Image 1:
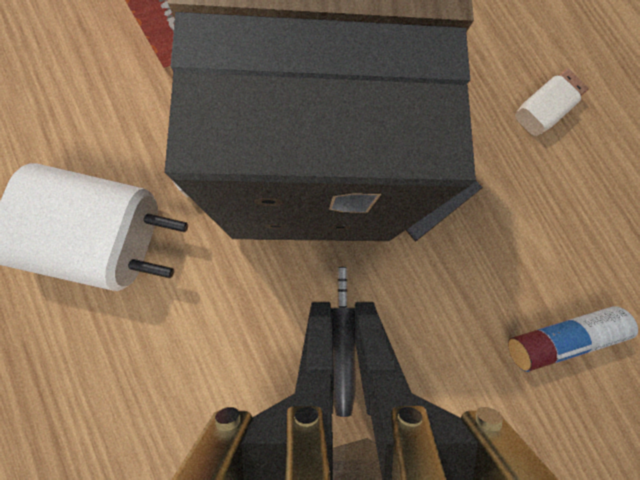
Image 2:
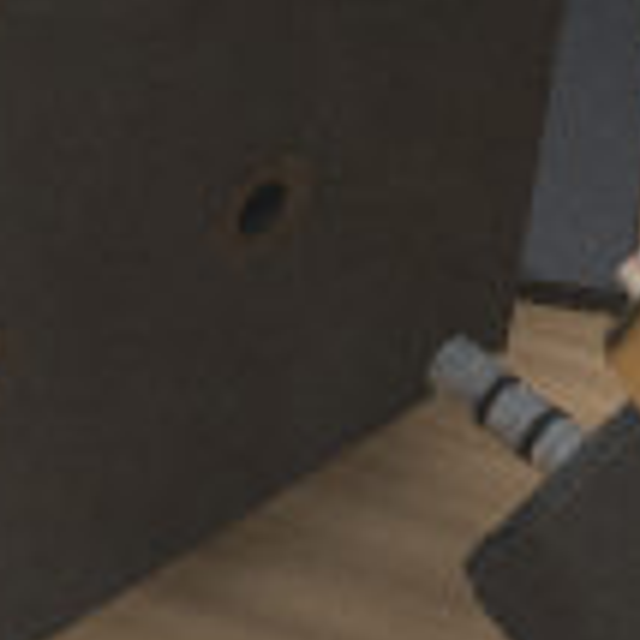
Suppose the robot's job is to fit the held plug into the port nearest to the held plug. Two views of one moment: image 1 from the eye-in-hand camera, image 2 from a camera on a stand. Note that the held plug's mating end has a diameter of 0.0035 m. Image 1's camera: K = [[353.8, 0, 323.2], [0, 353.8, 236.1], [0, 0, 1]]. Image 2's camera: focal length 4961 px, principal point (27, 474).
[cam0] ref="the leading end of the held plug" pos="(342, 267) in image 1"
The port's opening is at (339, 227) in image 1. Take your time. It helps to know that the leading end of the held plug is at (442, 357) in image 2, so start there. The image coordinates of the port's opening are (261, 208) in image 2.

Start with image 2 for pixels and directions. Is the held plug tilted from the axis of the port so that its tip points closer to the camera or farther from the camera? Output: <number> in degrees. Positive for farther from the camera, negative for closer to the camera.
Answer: 0
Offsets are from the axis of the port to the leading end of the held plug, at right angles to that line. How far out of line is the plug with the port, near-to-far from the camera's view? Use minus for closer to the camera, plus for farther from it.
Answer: +2 mm
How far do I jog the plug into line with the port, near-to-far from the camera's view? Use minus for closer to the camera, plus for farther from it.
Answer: -2 mm
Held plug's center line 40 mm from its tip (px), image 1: (343, 387)
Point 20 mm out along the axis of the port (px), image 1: (340, 284)
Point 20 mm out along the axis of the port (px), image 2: (510, 401)
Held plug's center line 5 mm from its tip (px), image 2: (505, 406)
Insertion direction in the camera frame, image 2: [-0.67, -0.56, 0.49]
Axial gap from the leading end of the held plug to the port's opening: 14 mm
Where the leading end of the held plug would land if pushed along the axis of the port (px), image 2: (272, 225)
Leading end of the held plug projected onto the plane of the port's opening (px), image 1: (341, 228)
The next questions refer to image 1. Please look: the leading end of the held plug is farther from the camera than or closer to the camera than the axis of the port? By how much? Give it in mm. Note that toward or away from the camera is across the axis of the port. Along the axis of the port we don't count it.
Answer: Farther, 2 mm
